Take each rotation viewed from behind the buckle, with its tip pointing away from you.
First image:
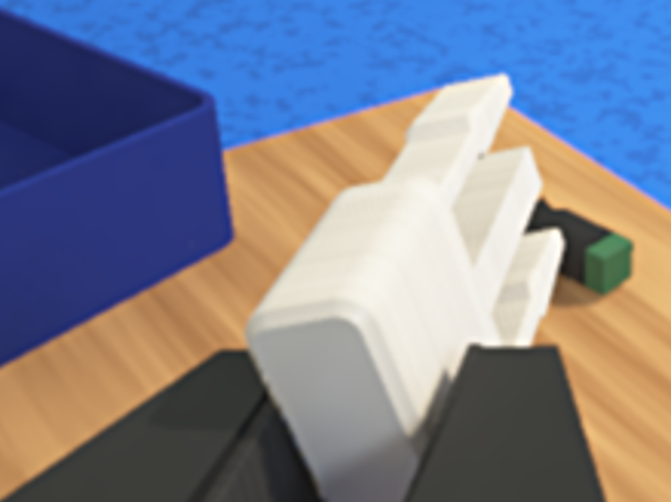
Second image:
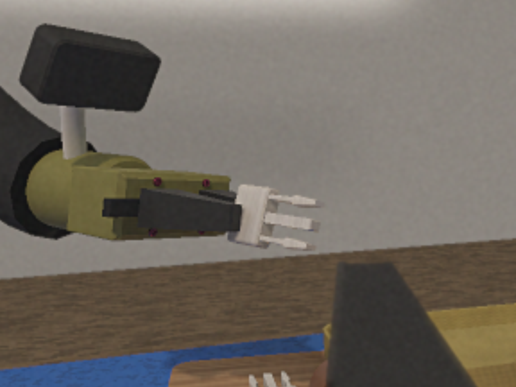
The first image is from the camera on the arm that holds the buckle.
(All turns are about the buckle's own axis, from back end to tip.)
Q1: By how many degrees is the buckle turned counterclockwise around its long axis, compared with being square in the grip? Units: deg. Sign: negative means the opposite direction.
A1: 10.8
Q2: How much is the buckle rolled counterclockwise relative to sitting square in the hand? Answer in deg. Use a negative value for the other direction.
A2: 10.8
